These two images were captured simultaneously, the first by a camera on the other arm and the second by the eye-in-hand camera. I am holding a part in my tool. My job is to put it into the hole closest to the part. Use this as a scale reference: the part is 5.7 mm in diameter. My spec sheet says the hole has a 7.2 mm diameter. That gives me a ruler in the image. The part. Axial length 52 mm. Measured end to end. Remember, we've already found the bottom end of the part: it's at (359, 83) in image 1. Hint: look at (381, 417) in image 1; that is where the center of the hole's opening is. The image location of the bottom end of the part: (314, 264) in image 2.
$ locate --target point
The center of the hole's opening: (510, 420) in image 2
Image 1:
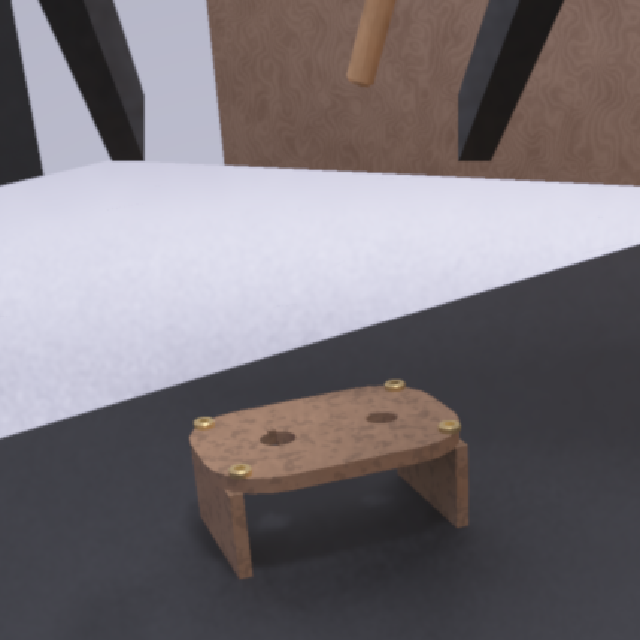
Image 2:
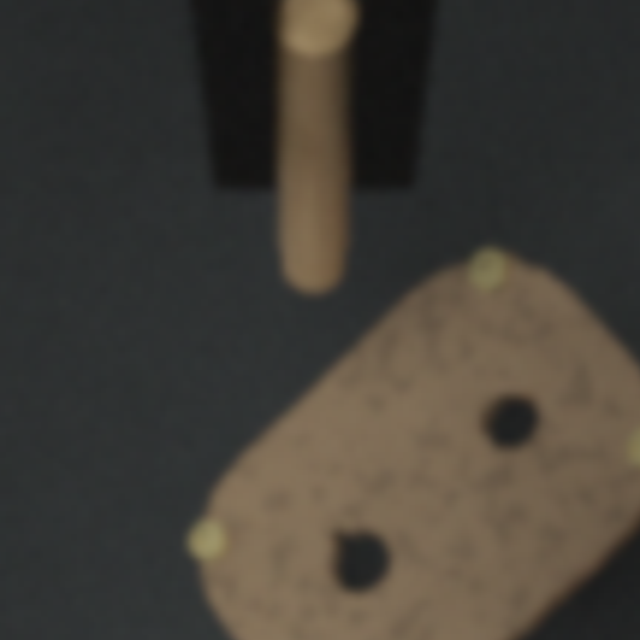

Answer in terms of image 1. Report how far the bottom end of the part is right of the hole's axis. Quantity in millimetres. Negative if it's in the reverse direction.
-1.2

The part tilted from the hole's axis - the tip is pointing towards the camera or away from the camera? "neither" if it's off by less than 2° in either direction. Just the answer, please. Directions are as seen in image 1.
away

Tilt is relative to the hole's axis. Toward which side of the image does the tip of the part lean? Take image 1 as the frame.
Left

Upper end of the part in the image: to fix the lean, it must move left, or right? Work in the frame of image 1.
left

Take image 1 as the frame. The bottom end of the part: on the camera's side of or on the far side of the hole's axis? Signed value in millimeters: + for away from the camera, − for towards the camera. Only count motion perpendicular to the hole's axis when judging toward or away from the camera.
-3.2
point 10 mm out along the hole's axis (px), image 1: (379, 375)
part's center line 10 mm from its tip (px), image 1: (373, 29)
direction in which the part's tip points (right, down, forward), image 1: [-0.24, 0.78, 0.57]
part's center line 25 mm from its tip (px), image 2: (314, 161)
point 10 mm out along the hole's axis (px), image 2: (488, 399)
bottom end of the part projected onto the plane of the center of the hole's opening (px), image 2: (509, 447)
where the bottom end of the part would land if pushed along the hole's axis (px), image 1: (376, 422)
